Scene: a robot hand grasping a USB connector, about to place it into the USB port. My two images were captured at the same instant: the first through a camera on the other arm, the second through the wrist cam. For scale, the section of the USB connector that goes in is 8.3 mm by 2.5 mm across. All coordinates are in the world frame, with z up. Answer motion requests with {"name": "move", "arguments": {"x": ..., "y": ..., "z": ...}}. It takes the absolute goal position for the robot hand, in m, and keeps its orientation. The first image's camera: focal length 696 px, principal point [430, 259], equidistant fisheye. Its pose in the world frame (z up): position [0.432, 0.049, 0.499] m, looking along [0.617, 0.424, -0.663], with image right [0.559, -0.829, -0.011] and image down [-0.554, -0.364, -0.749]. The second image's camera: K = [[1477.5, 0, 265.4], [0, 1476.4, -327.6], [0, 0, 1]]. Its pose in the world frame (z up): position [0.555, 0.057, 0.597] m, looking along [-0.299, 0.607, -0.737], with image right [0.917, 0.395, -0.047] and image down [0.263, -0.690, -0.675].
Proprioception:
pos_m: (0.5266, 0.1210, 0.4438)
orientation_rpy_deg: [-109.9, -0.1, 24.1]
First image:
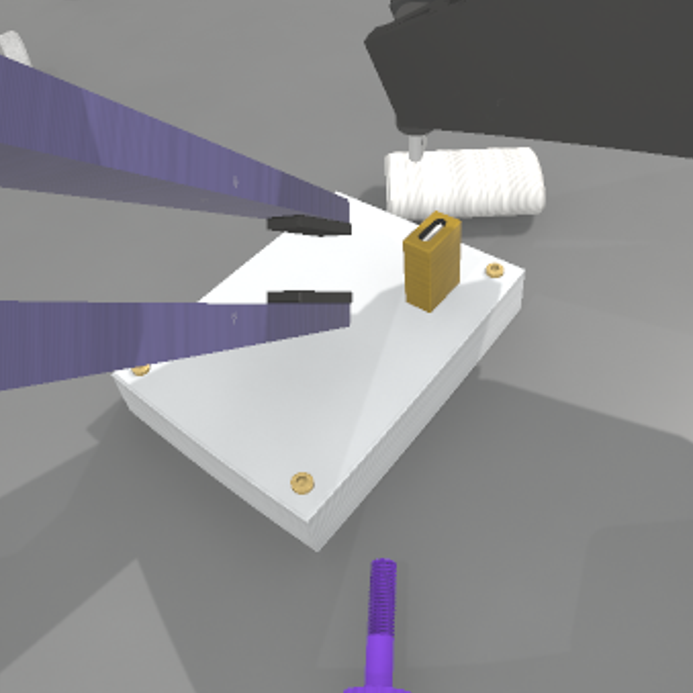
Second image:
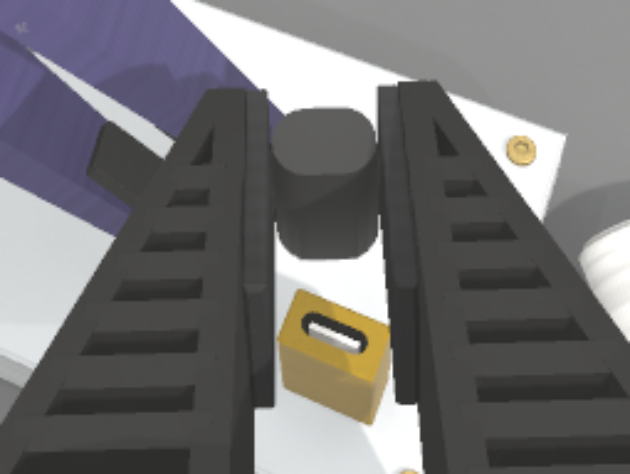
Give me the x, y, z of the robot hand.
(0.5266, 0.1210, 0.4438)
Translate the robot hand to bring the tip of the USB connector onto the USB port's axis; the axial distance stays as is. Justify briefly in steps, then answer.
Now at (0.5266, 0.1210, 0.4438)
Move by (0.0013, -0.0023, 0.0000)
x: 0.5266 + 0.0013 = 0.5279
y: 0.1210 - 0.0023 = 0.1187
z: 0.4438 + 0.0000 = 0.4438
So: {"name": "move", "arguments": {"x": 0.5279, "y": 0.1187, "z": 0.4438}}
